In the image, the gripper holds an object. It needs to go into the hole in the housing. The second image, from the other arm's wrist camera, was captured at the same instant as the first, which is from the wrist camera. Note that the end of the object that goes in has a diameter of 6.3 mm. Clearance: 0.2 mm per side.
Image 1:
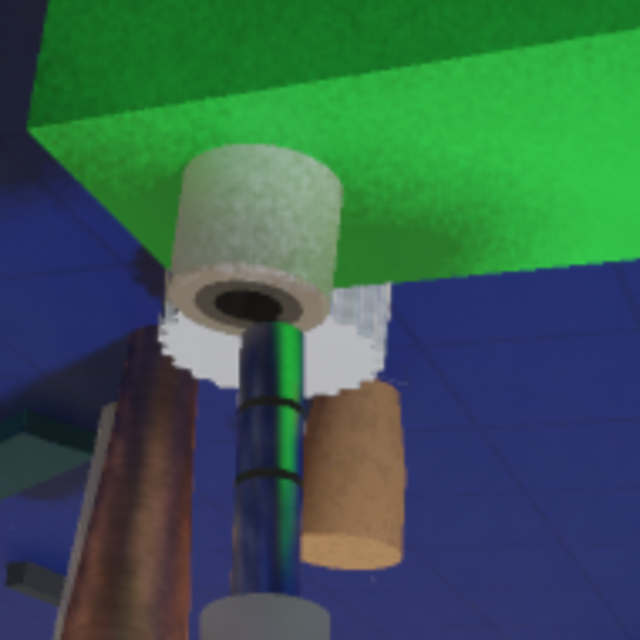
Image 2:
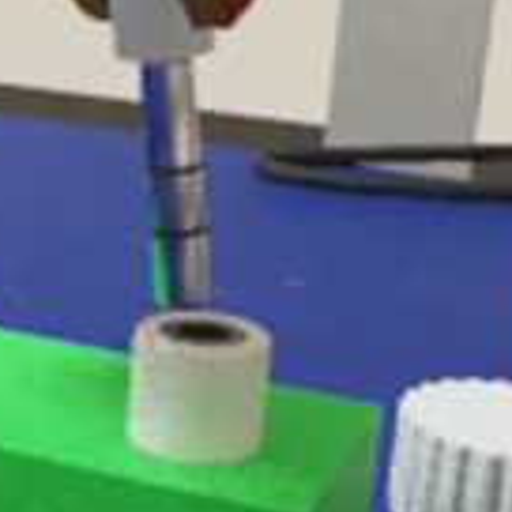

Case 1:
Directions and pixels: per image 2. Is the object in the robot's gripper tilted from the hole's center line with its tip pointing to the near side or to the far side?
far side
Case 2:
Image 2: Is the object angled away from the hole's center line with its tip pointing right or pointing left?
right
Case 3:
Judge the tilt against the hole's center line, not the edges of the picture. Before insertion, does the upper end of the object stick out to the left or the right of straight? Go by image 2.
left
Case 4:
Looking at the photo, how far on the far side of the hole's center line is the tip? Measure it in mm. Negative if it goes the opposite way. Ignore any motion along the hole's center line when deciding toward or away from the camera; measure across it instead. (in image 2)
1
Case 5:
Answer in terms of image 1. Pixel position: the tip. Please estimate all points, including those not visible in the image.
(273, 331)
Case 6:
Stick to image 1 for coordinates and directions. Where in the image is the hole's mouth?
(248, 305)
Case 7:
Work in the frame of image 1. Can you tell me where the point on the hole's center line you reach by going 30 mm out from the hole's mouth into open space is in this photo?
(212, 597)
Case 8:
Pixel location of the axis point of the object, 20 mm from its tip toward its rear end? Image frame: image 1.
(268, 516)
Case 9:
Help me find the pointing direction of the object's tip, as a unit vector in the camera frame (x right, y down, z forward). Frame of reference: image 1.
[0.02, -0.92, 0.39]
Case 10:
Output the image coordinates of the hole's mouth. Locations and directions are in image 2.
(203, 332)
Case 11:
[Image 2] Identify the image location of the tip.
(183, 304)
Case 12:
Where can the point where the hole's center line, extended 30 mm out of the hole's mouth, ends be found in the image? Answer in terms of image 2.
(224, 79)
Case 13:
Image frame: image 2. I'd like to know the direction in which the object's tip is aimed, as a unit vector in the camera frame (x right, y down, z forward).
[0.08, 0.95, 0.31]
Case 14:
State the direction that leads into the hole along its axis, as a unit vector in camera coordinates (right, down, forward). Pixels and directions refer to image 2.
[-0.06, 0.96, 0.28]
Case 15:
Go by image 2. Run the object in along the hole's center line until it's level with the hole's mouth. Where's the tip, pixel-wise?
(181, 327)
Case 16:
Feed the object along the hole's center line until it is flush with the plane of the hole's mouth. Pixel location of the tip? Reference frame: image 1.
(276, 304)
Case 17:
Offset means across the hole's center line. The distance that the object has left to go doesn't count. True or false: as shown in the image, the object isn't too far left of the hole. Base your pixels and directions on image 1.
True
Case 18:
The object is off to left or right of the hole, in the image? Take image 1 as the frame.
Right
